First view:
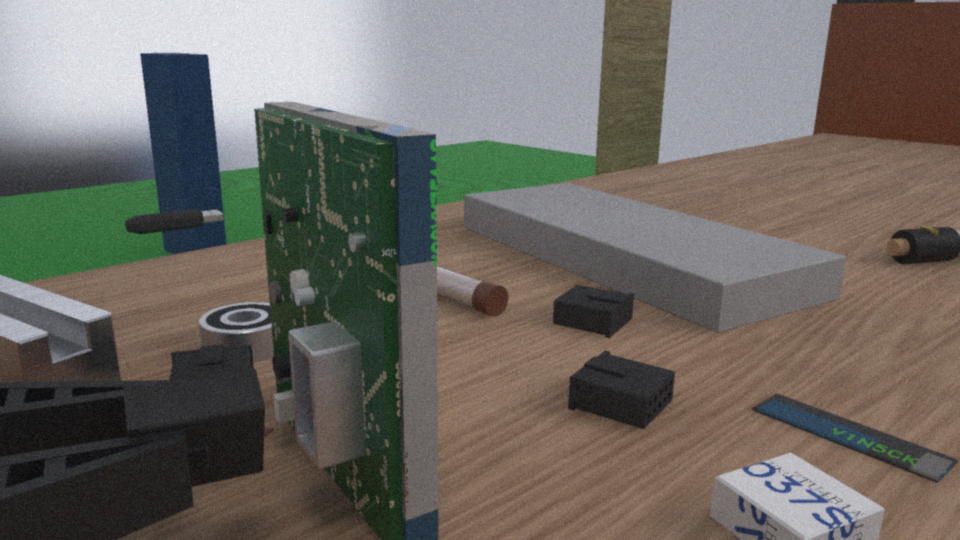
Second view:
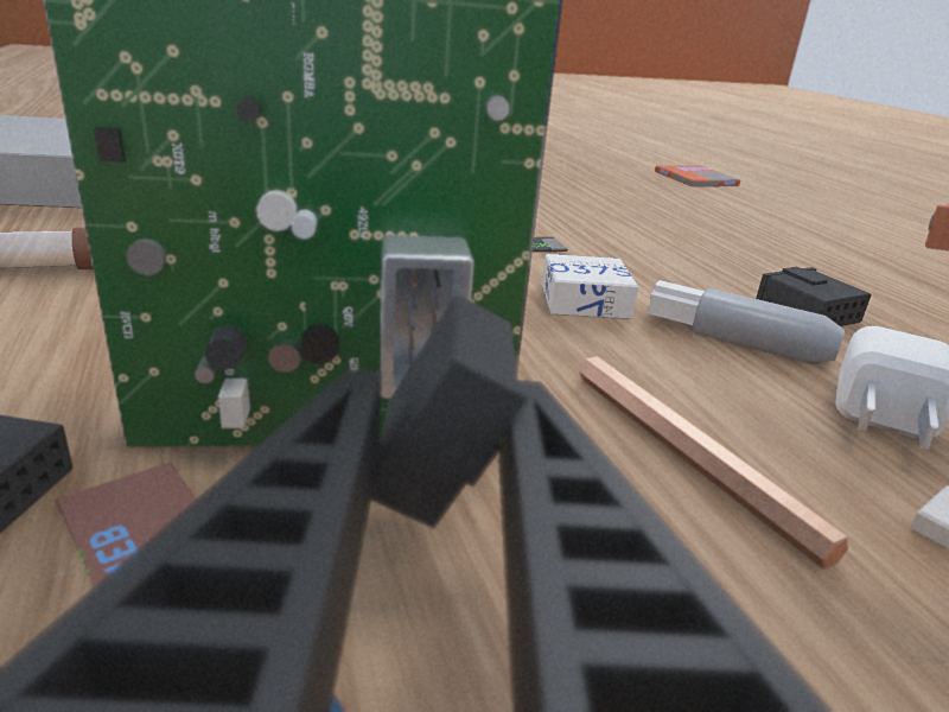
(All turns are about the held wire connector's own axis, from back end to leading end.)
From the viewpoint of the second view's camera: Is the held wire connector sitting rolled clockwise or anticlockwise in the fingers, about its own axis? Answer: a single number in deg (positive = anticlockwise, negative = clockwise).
-26
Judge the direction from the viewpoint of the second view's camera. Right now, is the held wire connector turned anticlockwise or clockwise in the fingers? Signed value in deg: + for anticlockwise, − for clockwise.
-26
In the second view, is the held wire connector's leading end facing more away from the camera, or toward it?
away
